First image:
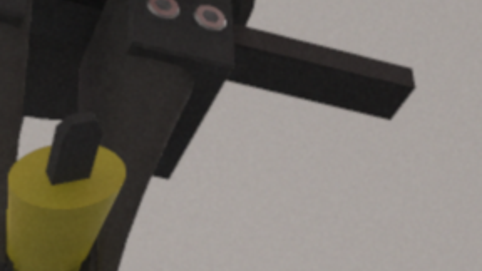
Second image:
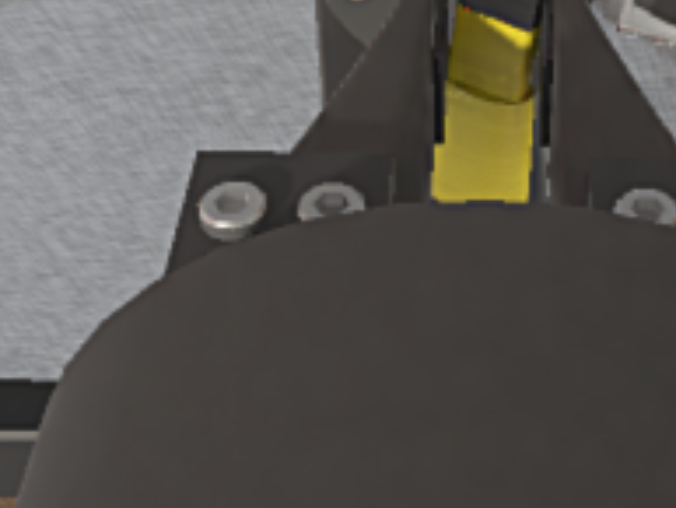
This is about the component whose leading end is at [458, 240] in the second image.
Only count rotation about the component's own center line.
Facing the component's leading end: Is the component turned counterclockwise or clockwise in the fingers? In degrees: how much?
Counterclockwise, 23°
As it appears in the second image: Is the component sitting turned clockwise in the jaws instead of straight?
Yes
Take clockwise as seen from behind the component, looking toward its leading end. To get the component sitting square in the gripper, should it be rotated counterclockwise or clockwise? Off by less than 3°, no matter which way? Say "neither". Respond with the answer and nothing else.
Counterclockwise
